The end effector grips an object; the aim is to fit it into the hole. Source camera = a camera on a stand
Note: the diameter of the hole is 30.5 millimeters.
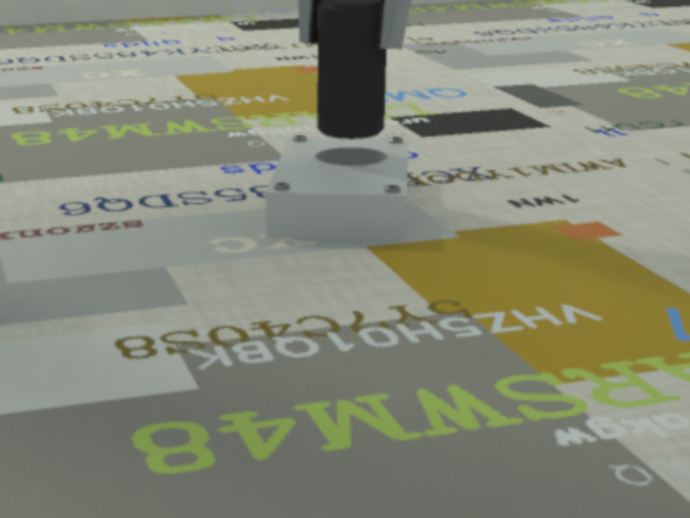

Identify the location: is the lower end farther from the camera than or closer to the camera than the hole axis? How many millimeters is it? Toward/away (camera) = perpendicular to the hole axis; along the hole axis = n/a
Hard to tell from this view: somewhere between 5.0 mm closer and 6.0 mm farther. I'd look again from closer, or from another side.
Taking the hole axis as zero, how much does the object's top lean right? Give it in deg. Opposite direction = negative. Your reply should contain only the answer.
0
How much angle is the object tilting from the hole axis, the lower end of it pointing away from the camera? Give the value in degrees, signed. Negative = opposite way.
0
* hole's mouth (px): (351, 156)
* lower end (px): (350, 132)
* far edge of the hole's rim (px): (351, 147)
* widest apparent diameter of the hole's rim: 72 px
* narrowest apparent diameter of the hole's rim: 18 px
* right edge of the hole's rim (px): (387, 156)
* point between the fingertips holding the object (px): (350, 45)
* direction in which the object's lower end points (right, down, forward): [0.01, 0.92, 0.40]
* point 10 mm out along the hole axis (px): (351, 132)
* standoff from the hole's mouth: 10.4 mm
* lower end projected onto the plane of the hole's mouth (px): (350, 156)
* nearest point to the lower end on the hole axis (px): (351, 131)
